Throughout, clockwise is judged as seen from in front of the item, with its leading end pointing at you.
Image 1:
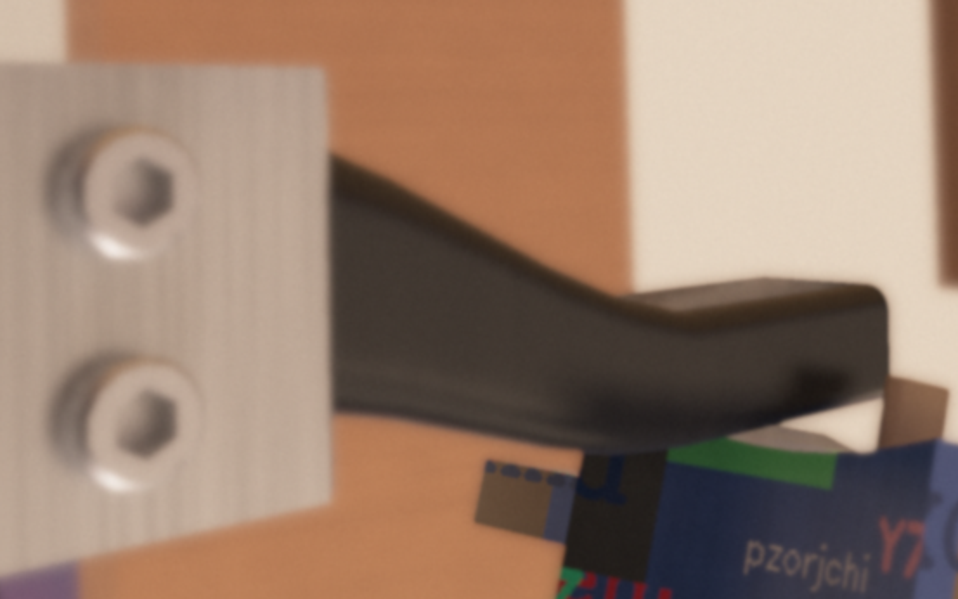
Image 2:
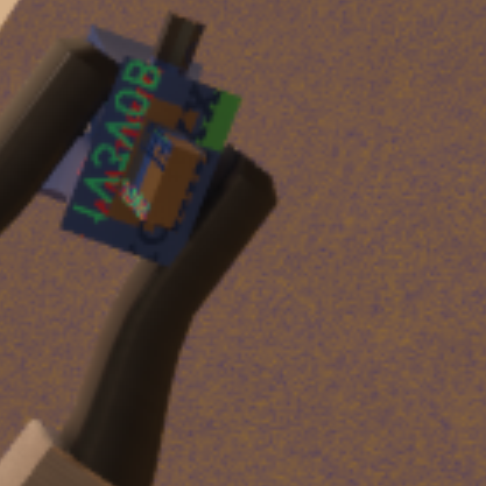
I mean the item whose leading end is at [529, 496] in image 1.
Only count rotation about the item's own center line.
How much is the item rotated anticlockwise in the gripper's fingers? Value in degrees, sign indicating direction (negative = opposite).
16
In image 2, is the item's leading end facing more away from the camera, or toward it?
Toward
